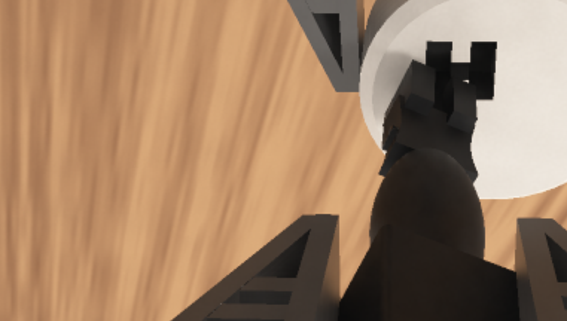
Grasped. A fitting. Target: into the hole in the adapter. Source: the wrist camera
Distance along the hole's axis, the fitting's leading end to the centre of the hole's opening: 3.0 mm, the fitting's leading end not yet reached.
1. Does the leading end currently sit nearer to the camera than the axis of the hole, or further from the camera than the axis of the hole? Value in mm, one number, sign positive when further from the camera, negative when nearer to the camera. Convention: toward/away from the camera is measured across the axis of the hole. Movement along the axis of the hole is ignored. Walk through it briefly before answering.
Leading end at (429, 98), hole at (460, 71)
Gap along the axis ≈ 3.0 mm
Pushed straight in, it lands at (429, 88)
Its miss has a component of 16.4 px further from the camera
Scale that way ≈ 4.84 px/mm
Offset = 16.4 / 4.84 = 3.4 mm
Answer: 3.4
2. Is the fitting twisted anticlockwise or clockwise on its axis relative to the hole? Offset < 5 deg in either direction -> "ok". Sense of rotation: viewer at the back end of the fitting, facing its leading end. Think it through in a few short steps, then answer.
Across its leading end, its midline runs from (400, 85) to (458, 109)
Matched to the hole, that would run from (397, 97) to (461, 98)
So it's rolled about 24° clockwise
Answer: Clockwise
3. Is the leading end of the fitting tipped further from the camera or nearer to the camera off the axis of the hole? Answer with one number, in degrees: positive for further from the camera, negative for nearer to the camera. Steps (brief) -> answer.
If it were straight, the fitting would be seen about 35° from end-on
It's seen about 29° from end-on
Its back end leans 35 - 29 = 6° nearer to the camera, so its leading end points further from the camera
Answer: 6
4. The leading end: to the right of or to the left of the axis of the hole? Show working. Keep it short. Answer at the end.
Leading end at (429, 98), hole at (460, 71)
Gap along the axis ≈ 3.0 mm
Pushed straight in, it lands at (429, 88)
Its miss has a component of 31.2 px to the left
Scale that way ≈ 5.81 px/mm
Offset = 31.2 / 5.81 = 5.4 mm
Answer: Left
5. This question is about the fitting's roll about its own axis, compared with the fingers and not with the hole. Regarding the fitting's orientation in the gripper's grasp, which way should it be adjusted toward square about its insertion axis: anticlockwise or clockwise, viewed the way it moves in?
Anticlockwise
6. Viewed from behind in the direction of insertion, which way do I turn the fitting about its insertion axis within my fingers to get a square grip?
Anticlockwise
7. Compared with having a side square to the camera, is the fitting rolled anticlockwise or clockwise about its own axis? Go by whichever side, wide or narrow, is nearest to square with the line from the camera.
Clockwise
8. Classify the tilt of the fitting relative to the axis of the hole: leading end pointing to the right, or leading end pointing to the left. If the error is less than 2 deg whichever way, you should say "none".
none
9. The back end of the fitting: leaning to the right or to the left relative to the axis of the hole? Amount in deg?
0 deg
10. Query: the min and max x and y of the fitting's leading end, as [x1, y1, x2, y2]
[387, 62, 471, 132]
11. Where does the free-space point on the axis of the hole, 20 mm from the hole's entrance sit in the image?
(463, 141)
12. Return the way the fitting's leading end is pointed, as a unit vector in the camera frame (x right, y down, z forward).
[0.02, -0.52, 0.85]
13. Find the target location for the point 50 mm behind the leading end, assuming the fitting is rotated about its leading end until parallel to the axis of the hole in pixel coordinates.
(428, 315)
